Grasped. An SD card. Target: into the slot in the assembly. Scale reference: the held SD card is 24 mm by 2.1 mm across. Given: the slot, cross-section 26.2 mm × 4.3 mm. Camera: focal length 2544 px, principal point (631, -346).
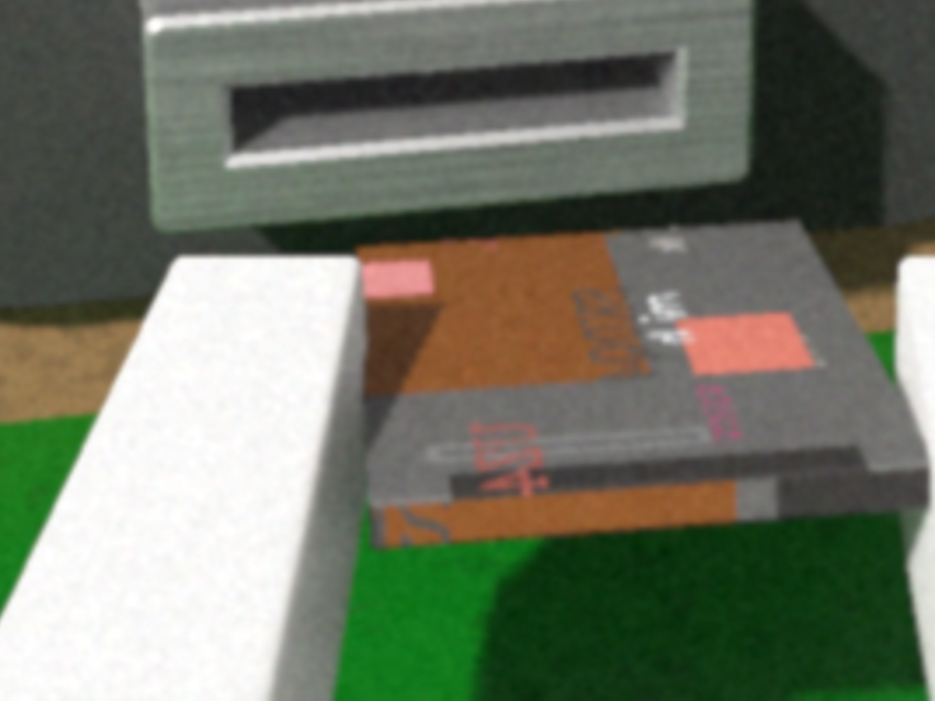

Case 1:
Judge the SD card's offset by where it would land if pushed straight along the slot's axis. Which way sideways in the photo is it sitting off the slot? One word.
right
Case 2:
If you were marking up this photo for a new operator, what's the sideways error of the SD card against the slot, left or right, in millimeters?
Right, 4 mm
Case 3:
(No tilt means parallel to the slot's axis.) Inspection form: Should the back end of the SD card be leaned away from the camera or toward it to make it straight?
The back end should be leaned 12° away from the camera.
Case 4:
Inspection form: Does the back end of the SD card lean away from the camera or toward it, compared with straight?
The back end leans 12° toward the camera.
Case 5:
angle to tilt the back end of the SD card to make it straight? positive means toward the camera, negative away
-12°
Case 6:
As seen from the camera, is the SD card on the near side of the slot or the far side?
far
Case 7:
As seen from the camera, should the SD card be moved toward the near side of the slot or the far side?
near
